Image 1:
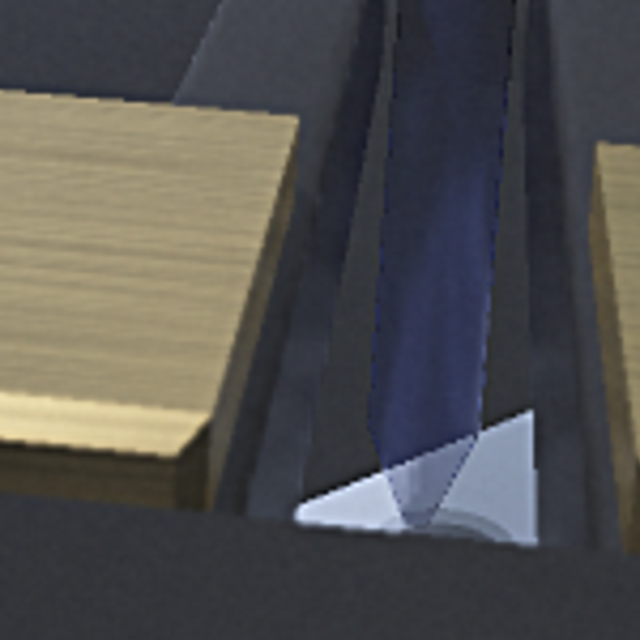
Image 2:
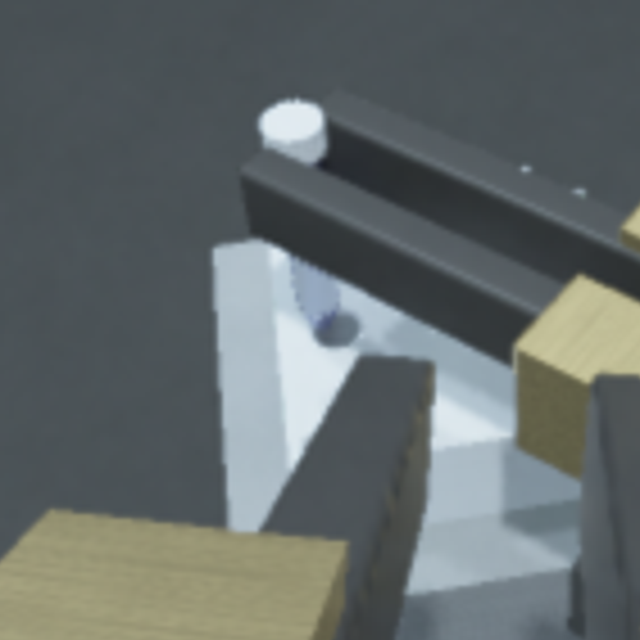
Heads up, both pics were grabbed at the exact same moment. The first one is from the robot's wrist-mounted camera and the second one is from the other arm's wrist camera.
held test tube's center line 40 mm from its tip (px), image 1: (450, 79)
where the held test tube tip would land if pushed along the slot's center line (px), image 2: (323, 332)

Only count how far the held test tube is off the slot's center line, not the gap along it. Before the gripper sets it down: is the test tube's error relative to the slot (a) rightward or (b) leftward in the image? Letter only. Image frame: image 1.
b
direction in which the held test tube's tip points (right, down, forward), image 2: [0.04, 0.70, 0.71]

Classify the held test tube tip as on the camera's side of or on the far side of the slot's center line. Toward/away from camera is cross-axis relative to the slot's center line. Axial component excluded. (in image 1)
far side

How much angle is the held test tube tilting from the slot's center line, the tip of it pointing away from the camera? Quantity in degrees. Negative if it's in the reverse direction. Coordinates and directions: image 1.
+1
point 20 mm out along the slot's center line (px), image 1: (454, 327)
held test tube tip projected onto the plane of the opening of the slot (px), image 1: (415, 535)
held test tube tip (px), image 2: (322, 327)
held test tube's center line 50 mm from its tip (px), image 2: (297, 157)
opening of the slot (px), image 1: (444, 547)
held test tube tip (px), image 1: (416, 518)
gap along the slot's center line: 2 mm

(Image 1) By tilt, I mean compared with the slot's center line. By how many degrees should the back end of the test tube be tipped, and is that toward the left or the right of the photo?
2°, toward the left.

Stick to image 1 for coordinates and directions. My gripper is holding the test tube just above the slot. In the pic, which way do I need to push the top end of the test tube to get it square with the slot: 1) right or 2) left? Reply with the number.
2
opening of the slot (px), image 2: (336, 328)
